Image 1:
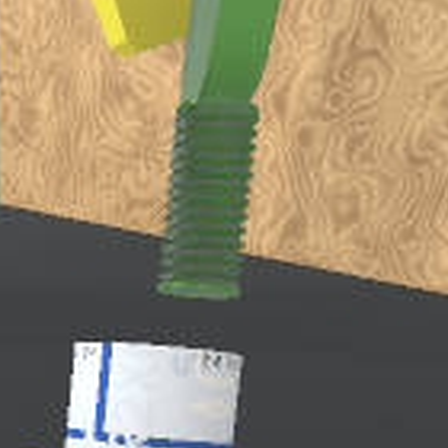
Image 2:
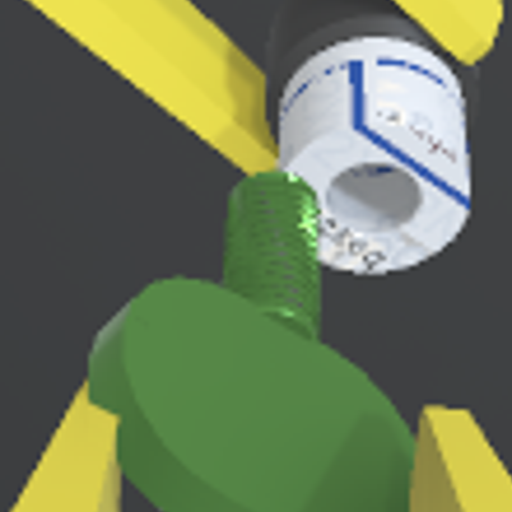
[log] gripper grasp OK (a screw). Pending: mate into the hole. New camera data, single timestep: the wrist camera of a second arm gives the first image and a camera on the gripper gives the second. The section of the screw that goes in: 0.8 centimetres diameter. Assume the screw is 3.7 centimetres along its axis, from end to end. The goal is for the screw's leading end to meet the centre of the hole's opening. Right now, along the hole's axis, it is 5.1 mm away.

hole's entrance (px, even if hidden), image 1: [157, 350]
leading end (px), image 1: [197, 293]
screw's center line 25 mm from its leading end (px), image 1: [227, 22]
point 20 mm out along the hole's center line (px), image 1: [178, 154]
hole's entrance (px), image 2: [372, 201]
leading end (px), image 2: [273, 204]
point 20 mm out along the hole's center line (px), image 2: [375, 360]
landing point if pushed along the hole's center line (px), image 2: [275, 167]
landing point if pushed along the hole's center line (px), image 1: [191, 347]
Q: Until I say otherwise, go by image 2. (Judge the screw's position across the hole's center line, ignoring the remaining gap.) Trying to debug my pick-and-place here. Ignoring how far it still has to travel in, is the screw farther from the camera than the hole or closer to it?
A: Closer
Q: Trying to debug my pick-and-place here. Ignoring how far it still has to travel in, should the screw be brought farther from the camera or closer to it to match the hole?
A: Farther
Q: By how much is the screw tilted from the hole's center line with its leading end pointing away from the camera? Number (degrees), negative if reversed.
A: 0
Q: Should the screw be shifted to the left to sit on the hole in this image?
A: No
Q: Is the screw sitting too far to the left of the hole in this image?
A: Yes
